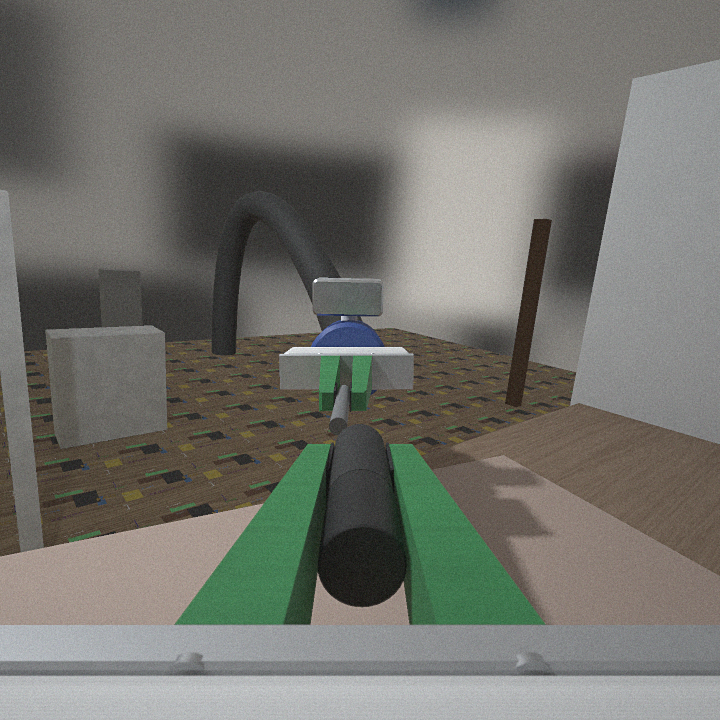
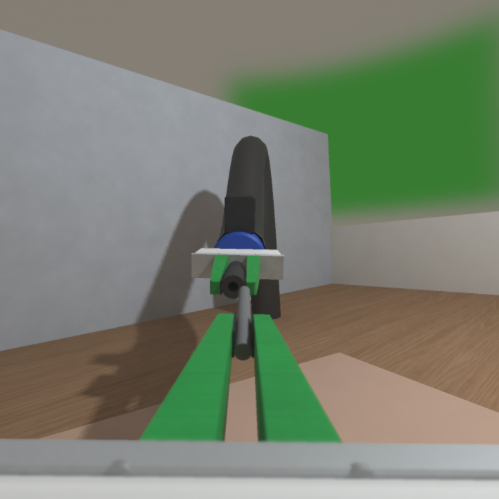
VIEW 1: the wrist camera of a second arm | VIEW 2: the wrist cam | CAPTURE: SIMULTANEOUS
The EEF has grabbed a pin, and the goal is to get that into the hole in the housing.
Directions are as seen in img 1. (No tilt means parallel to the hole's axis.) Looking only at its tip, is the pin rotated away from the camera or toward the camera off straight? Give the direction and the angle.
Toward the camera, 2.1°

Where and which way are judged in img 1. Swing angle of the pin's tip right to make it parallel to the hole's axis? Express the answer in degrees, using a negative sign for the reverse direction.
+0.2

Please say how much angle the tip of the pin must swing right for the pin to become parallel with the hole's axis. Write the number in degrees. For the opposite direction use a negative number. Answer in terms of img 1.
+0.2

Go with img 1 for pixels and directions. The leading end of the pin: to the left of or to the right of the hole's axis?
left

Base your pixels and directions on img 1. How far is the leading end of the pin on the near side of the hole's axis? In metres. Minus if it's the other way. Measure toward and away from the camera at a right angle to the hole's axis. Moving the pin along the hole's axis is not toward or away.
+0.0013
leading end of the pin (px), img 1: (338, 426)
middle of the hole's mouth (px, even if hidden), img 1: (359, 448)
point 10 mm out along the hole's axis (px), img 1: (359, 438)
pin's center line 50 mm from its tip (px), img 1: (342, 399)
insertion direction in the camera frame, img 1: [0.01, 0.13, -0.99]
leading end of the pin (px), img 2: (244, 291)
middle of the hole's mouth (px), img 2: (233, 287)
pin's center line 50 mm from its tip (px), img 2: (243, 324)
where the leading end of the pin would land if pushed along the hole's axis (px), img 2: (244, 284)
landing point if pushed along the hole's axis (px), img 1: (335, 442)

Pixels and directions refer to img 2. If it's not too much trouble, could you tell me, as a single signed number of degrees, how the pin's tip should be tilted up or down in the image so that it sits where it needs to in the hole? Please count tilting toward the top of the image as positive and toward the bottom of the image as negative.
-2.1°

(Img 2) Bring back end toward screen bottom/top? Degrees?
Toward screen top, 2.1°

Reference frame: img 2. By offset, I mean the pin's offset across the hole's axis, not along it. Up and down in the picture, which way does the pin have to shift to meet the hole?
Down

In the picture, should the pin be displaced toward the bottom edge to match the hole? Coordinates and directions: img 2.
Yes

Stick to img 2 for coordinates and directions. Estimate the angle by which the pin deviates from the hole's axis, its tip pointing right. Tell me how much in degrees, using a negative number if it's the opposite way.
+0.1

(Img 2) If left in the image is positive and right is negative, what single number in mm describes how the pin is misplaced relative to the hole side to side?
-7.4 mm
